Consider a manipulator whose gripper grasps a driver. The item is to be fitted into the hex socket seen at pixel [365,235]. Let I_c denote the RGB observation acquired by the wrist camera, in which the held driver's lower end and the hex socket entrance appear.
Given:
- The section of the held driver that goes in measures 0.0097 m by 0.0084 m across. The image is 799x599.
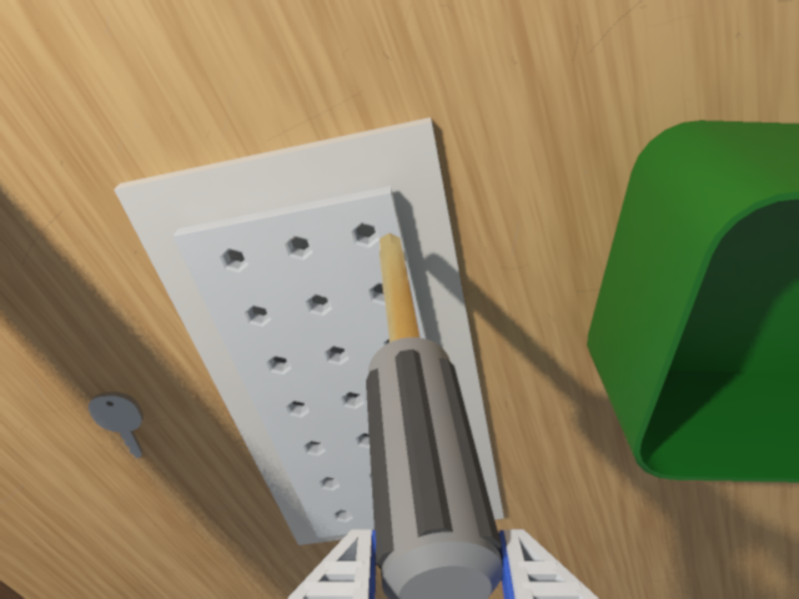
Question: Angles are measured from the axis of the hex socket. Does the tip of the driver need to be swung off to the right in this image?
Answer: Yes.
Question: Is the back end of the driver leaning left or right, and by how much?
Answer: Right, 5°
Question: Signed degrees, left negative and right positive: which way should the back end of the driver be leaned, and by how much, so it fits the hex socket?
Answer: -5°
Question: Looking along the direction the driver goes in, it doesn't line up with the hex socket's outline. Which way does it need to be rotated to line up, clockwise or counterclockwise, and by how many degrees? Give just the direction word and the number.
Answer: counterclockwise 12
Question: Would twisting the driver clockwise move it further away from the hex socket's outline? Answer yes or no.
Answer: Yes
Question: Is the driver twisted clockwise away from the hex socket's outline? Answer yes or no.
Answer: Yes
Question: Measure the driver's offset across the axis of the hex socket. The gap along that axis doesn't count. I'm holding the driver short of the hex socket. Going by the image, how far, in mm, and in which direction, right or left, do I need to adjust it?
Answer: 10 mm, left
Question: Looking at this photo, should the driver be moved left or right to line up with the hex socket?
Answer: It should be moved left.
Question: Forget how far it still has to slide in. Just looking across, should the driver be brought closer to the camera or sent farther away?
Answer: farther away
